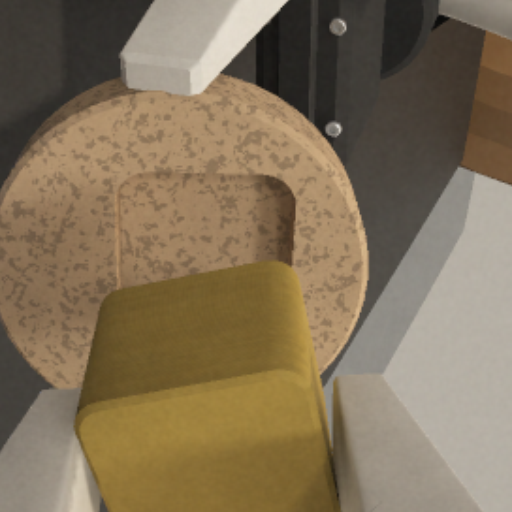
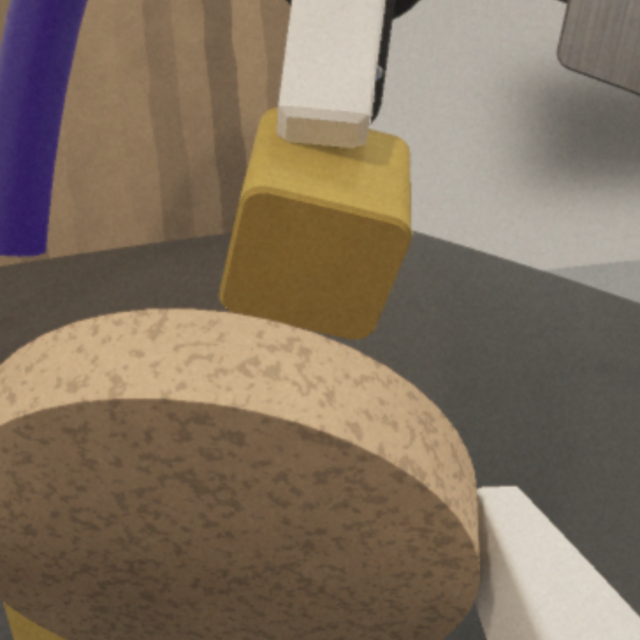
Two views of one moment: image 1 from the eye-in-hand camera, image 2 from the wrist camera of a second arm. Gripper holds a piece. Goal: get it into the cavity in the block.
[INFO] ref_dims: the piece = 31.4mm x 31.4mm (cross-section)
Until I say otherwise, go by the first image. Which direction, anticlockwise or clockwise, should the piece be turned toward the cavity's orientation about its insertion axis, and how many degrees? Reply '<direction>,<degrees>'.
clockwise,14
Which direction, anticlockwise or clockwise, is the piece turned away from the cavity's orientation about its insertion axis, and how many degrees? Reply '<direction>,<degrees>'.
anticlockwise,14
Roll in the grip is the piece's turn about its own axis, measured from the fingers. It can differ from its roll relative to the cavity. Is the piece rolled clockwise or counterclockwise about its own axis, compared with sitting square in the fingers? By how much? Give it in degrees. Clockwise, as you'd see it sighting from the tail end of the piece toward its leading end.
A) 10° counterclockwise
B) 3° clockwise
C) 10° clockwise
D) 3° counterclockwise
A
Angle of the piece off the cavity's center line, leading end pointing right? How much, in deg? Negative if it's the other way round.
0
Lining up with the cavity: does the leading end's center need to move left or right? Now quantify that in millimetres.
Left, 3 mm
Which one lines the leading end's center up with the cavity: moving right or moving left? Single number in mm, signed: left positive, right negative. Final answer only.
3
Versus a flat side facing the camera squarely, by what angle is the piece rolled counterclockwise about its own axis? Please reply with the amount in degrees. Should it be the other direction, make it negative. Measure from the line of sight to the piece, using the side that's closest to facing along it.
15
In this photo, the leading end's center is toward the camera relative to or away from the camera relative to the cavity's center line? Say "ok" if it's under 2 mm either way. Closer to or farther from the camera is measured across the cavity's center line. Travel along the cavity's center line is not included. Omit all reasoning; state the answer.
Toward
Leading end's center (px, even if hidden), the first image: (215, 356)
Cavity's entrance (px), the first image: (204, 255)
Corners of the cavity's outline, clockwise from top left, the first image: (113, 171), (298, 175), (288, 331), (119, 328)
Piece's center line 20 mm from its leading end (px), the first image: (213, 435)
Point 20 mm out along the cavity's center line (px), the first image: (202, 306)
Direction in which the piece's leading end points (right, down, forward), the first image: [-0.09, -0.49, 0.87]
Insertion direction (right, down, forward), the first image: [-0.10, -0.49, 0.86]
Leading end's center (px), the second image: (311, 270)
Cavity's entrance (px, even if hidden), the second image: (253, 471)
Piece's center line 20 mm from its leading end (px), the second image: (318, 208)
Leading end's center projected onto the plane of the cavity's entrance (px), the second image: (287, 462)
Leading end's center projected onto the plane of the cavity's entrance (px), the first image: (217, 231)
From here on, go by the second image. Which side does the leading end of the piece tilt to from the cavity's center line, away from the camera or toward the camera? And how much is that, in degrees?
0°
